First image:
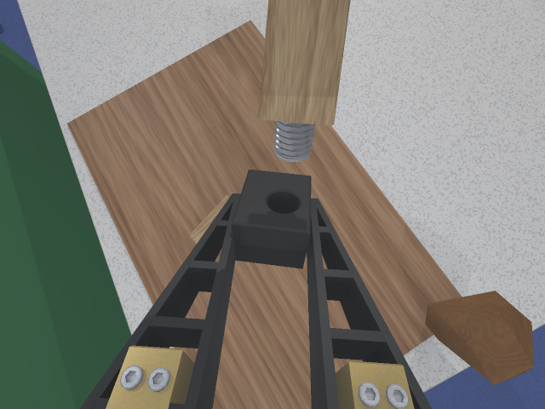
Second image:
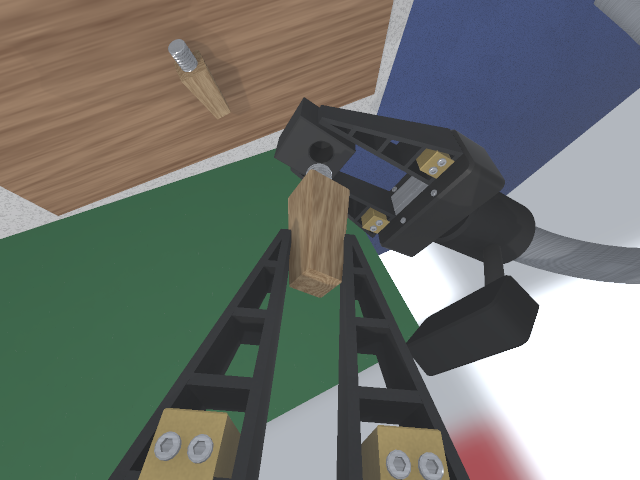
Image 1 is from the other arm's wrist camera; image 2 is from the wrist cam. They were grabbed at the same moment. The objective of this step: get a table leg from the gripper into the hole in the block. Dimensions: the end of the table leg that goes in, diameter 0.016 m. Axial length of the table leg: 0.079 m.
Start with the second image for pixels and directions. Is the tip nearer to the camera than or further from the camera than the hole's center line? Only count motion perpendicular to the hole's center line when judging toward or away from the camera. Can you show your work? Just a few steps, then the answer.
The second image: tip at (319, 173), hole at (321, 153)
The first image: tip at (292, 152), hole at (283, 200)
Let g be the gap along the axis, d the offset away from the second image's camera, and s the offset to the right in the second image
s ≈ -0.4 mm
In the second image it looks 12.2 mm out along the axis: 0.52 g + 0.85 d = 12.2
In the first image it looks 21.0 mm out along the axis: 0.75 g - 0.32 d - 0.58 s = 21.0
Solving: g = 26.8 mm, d = -2.1 mm
So: nearer

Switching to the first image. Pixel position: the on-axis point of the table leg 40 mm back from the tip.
(304, 44)

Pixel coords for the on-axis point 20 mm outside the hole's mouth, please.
(286, 167)

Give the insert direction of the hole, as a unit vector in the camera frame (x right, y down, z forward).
[-0.04, 0.73, 0.68]

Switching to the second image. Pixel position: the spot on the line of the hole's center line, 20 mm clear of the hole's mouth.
(320, 170)

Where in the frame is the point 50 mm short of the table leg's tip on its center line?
(316, 234)

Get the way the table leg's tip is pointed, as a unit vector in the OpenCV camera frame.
[0.02, -0.75, 0.66]

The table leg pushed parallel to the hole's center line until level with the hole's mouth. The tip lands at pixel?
(320, 150)

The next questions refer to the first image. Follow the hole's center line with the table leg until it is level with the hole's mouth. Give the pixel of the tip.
(287, 199)
